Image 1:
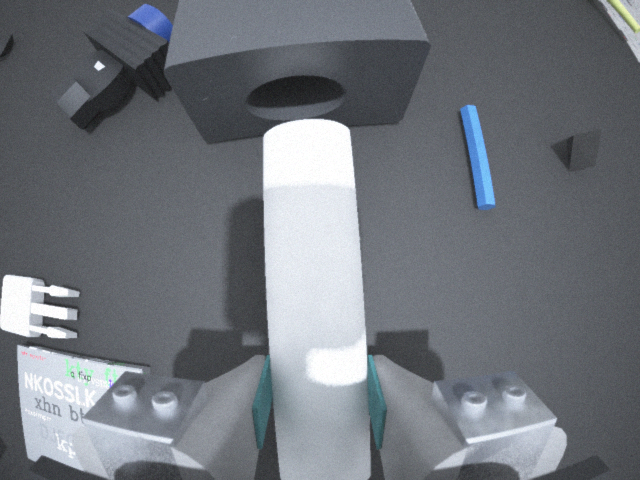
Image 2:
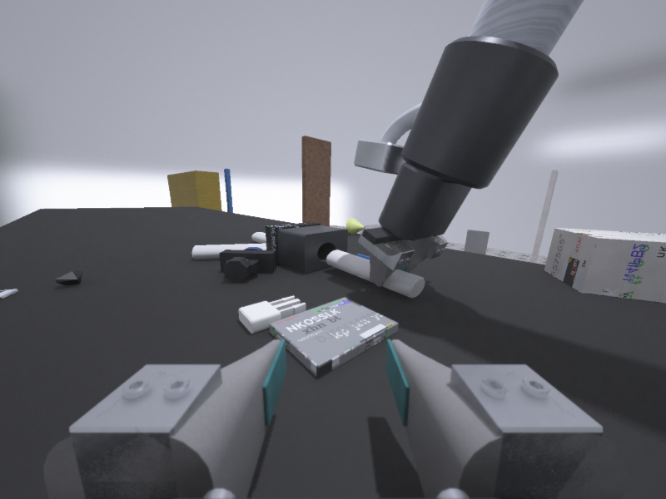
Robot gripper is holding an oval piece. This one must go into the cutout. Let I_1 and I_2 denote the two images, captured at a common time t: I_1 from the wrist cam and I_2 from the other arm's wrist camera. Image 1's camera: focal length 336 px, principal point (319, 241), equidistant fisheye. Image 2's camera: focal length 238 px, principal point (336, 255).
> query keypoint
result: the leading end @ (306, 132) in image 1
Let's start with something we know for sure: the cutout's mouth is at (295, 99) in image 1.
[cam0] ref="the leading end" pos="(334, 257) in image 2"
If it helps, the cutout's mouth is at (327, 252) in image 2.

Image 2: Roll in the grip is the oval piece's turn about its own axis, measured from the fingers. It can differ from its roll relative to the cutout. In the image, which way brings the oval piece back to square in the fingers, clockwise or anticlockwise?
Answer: clockwise
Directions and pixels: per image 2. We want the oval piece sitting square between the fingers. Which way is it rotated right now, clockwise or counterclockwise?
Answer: Right now it's rotated counterclockwise, by 4°.
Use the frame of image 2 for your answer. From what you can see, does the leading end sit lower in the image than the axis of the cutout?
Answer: yes
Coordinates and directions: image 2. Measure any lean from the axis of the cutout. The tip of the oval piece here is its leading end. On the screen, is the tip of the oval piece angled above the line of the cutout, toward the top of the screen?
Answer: Yes
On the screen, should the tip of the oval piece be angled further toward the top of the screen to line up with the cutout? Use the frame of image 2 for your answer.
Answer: No
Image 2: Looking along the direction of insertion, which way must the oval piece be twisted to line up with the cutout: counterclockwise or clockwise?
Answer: clockwise
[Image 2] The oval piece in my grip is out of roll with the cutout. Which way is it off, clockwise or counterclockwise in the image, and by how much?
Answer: Counterclockwise, by 4°.
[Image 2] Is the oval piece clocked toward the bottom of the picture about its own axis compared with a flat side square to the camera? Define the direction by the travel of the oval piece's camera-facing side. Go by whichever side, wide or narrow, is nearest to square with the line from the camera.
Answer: yes
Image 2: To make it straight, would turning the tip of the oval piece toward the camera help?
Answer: Yes
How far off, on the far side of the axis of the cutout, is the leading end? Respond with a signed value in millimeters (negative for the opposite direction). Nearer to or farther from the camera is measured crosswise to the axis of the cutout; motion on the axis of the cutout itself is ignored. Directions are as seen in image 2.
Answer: 3.8
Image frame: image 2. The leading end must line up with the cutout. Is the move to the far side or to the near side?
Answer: near side
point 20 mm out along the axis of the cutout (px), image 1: (301, 153)
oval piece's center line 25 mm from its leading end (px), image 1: (310, 207)
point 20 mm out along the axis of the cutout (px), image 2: (339, 255)
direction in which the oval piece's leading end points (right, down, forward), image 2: [-0.70, -0.24, 0.67]
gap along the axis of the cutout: 9.6 mm
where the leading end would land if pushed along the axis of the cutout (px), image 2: (328, 255)
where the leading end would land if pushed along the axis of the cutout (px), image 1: (303, 108)
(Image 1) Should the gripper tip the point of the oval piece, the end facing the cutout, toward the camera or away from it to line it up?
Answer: Away from it
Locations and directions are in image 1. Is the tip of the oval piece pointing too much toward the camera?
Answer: Yes
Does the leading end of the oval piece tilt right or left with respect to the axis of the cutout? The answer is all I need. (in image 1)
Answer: right
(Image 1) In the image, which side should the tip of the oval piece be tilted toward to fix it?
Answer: Left
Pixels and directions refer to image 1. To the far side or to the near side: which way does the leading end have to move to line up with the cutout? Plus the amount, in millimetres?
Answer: 5.3 mm to the near side
